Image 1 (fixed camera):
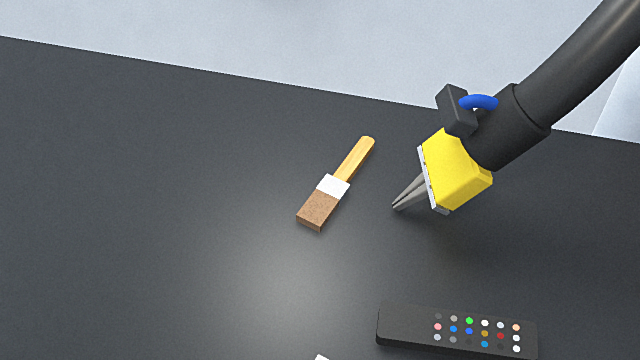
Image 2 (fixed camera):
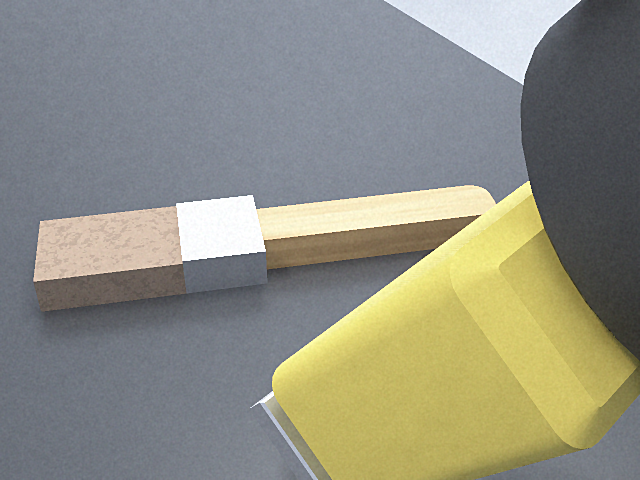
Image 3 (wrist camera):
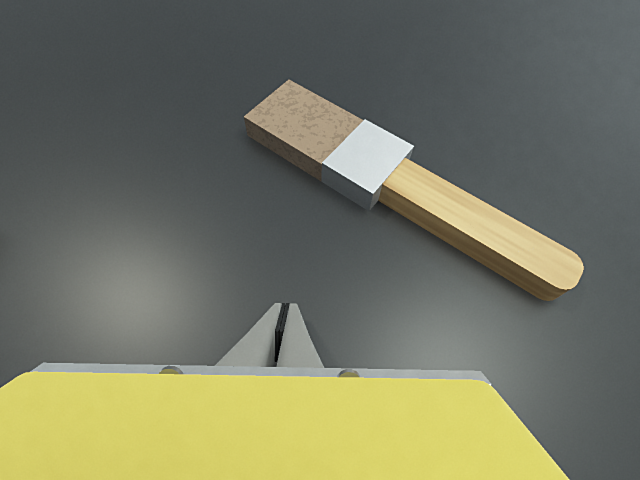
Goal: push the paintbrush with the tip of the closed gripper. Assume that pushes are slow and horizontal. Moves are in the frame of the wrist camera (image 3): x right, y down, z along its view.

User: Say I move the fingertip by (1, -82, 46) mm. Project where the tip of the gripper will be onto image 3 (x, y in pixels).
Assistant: (295, 123)

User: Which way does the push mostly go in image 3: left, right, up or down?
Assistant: up

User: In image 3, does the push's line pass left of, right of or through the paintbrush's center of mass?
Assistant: Left of it

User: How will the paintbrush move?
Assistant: It slides, and turns clockwise by about 15° (seen from above).
